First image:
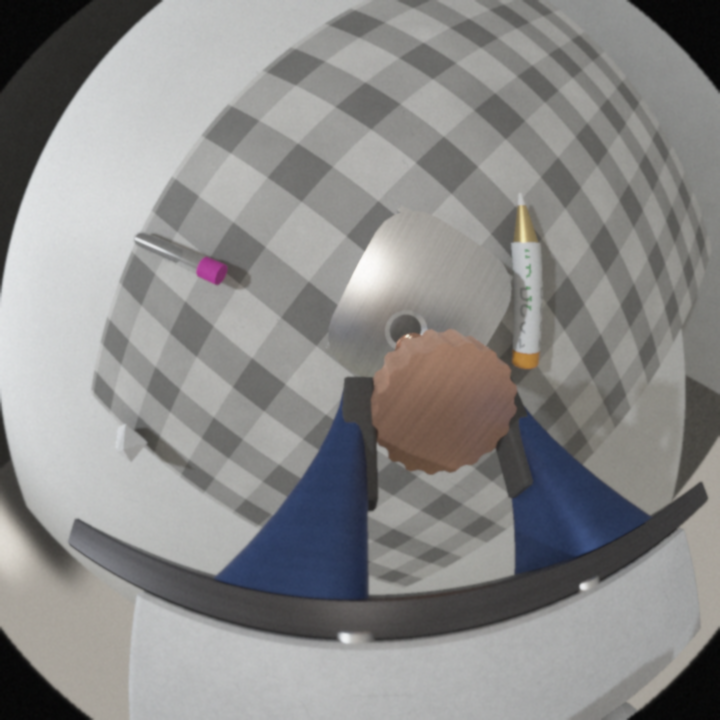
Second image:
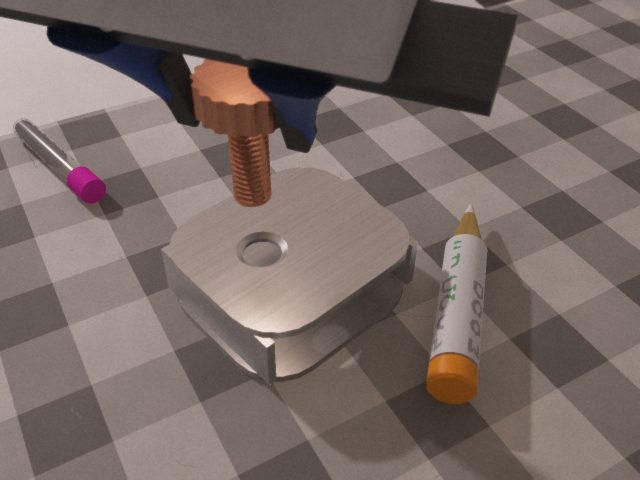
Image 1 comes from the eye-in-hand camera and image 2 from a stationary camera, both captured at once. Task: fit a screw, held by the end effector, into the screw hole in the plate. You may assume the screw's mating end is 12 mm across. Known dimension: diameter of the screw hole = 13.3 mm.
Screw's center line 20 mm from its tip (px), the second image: (248, 142)
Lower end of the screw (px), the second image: (252, 195)
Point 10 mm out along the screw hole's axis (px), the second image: (260, 227)
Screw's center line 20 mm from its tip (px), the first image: (425, 373)
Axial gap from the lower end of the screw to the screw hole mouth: 23.2 mm
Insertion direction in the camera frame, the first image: [0.01, -0.33, 0.94]
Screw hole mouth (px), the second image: (261, 249)
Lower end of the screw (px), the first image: (412, 350)
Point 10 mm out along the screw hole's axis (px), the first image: (410, 337)
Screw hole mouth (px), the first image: (406, 331)
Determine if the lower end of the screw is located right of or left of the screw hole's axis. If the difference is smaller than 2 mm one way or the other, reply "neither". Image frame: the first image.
neither
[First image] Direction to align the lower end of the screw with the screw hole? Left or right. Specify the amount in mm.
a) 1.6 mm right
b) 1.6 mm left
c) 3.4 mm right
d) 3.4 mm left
a
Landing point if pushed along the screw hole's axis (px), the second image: (256, 249)
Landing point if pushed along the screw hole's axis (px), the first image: (402, 333)
